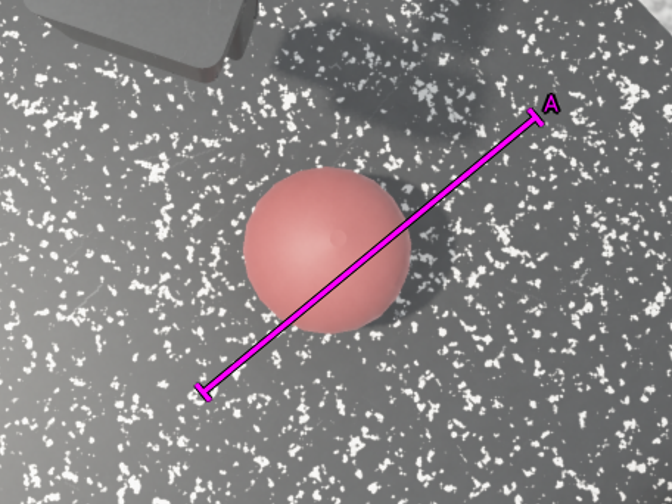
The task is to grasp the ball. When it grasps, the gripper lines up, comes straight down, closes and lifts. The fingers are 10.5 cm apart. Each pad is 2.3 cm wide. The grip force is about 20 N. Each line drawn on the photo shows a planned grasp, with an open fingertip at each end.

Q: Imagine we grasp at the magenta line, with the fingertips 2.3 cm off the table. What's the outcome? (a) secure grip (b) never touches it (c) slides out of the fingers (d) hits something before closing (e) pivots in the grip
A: a
